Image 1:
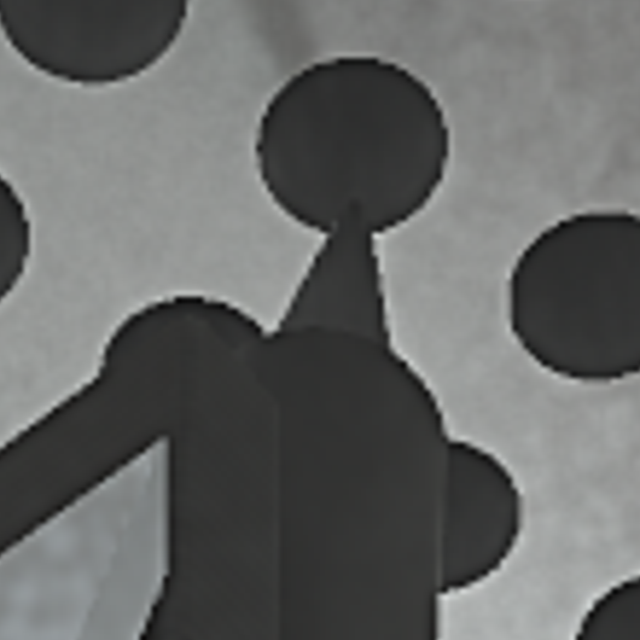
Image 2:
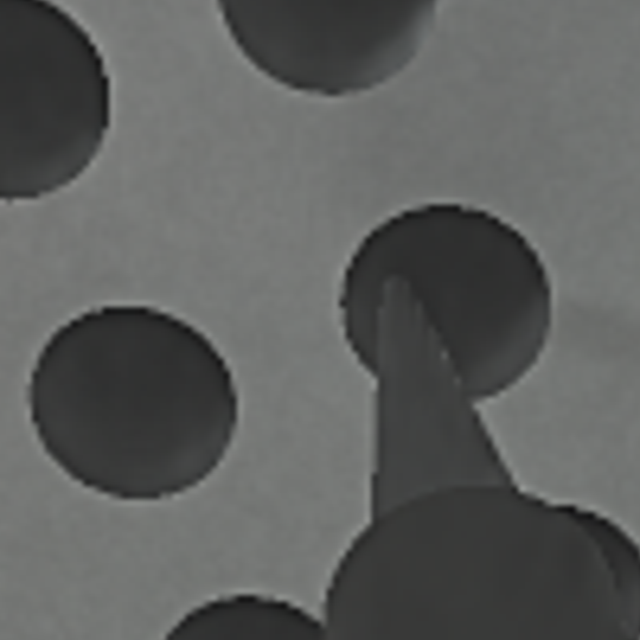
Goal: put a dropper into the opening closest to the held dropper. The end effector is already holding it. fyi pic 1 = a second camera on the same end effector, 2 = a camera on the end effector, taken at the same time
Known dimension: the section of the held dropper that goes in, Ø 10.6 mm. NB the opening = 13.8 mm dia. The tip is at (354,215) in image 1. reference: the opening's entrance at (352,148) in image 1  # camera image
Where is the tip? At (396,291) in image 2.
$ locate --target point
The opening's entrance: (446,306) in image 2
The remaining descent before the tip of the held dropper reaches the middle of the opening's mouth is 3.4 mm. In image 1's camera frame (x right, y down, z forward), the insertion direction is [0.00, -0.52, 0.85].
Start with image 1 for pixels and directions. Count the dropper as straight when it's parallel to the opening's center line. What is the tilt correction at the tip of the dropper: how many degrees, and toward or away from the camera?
7° toward the camera

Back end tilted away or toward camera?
toward

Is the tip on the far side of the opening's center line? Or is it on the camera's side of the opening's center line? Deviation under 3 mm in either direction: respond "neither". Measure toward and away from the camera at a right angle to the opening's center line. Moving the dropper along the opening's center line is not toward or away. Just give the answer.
far side

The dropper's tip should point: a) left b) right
a

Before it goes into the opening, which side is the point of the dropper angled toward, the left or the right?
It's angled toward the right.
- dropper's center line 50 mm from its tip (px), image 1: (311,472)
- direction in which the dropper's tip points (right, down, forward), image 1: [0.09, -0.42, 0.90]
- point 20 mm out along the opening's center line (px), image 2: (429,429)
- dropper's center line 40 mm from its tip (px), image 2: (457,562)
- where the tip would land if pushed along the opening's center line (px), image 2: (399,273)
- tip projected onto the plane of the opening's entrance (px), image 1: (353,196)

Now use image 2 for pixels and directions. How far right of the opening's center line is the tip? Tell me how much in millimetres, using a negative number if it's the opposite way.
-3.3
